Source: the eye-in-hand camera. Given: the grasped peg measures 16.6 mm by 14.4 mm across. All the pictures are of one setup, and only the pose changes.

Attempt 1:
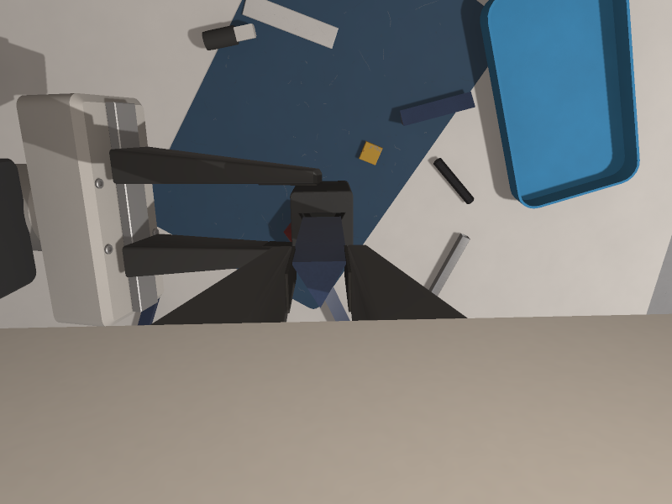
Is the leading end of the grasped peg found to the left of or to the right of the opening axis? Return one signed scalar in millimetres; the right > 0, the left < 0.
0.0
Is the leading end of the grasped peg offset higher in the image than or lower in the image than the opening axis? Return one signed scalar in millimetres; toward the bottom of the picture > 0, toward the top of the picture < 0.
0.0
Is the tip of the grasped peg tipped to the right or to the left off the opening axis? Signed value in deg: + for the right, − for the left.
0
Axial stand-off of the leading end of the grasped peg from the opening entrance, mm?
Hard to tell from nearly end-on: about 0 to 8 mm. A side view would help.

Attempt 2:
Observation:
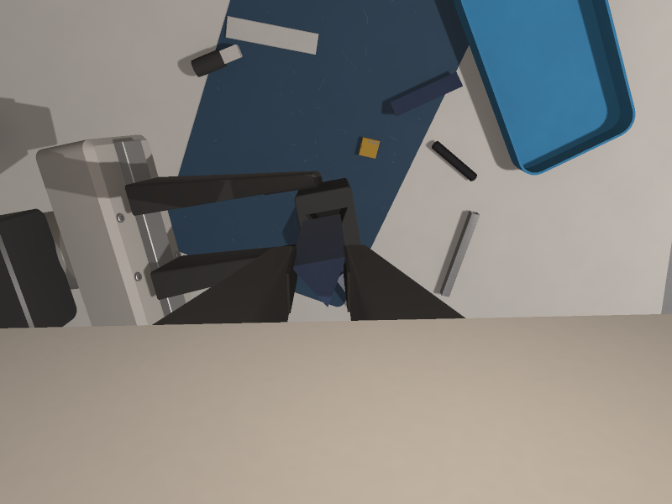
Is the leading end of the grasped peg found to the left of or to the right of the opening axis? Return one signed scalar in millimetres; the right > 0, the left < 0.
-2.1
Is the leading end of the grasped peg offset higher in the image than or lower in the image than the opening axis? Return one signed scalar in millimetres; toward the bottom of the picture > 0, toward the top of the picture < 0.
-1.5
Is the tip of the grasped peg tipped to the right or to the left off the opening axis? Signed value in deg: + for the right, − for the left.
0
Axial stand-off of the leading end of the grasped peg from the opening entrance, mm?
Hard to tell from nearly end-on: about 0 to 24 mm. A side view would help.

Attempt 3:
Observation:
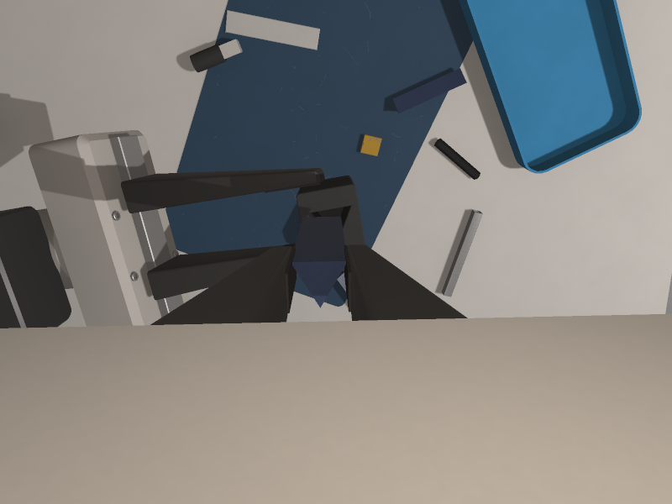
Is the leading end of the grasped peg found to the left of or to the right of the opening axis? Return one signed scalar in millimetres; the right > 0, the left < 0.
-4.1
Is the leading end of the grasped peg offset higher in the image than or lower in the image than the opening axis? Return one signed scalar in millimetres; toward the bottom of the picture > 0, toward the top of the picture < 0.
+0.4
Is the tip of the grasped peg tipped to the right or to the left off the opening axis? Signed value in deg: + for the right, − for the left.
0
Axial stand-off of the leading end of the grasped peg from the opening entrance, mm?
Hard to tell from nearly end-on: about 0 to 16 mm. A side view would help.

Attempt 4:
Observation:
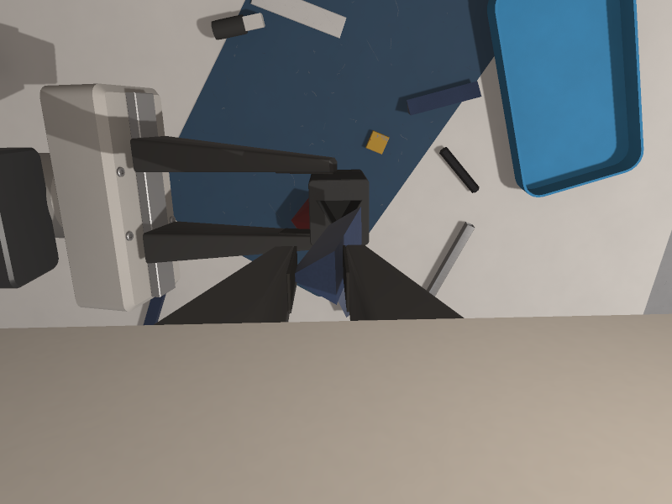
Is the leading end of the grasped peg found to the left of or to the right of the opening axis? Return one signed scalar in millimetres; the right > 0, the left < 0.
+4.6
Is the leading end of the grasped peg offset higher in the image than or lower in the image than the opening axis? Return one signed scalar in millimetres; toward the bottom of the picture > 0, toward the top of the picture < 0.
+2.8
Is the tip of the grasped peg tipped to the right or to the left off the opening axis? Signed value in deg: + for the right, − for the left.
+10
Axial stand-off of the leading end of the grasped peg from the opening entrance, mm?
Hard to tell from nearly end-on: about 0 to 18 mm. A side view would help.

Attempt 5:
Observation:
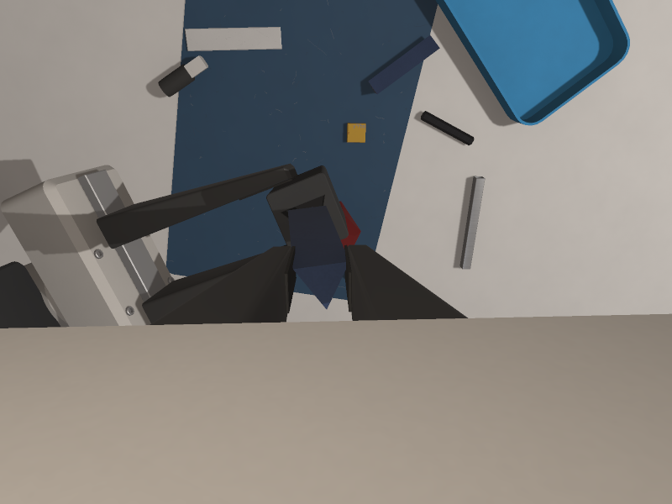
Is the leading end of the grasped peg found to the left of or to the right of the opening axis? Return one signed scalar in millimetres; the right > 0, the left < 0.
+0.3
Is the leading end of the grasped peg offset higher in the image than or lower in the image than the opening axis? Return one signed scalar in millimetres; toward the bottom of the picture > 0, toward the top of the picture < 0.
+0.7
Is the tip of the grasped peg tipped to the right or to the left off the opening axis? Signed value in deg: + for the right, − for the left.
-6
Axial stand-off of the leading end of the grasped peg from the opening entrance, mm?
Hard to tell from nearly end-on: about 0 to 7 mm. A side view would help.

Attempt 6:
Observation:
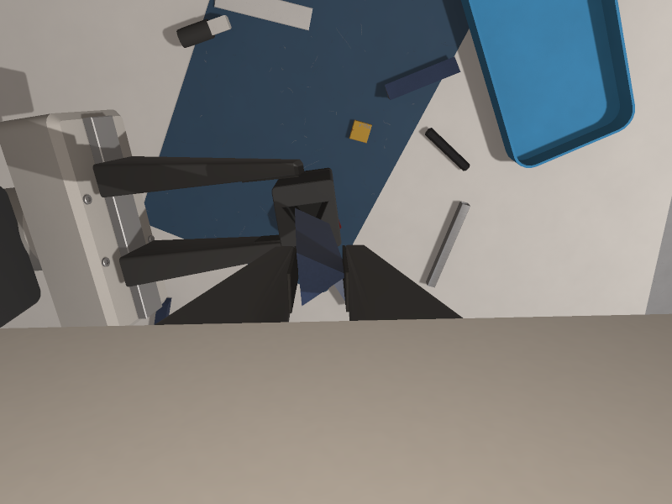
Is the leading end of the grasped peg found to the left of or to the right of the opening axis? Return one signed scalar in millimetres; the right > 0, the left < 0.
+0.4
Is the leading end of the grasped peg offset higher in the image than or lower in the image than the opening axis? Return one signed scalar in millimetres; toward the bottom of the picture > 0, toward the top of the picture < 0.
+2.2
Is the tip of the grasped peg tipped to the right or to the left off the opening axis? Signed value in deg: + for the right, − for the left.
-4
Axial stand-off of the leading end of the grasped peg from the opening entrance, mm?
Hard to tell from nearly end-on: about 0 to 11 mm. A side view would help.
